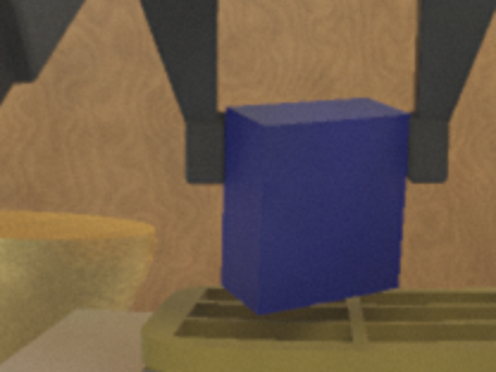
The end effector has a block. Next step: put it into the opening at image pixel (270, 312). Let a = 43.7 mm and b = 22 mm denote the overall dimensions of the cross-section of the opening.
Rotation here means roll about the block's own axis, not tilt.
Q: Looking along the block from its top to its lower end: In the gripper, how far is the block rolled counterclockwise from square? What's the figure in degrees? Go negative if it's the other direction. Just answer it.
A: 27

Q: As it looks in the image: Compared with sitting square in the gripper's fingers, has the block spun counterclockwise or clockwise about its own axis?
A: Counterclockwise

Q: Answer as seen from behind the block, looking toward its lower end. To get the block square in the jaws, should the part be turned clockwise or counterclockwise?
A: Clockwise

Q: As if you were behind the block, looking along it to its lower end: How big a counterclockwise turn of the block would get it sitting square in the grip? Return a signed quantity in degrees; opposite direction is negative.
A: -27
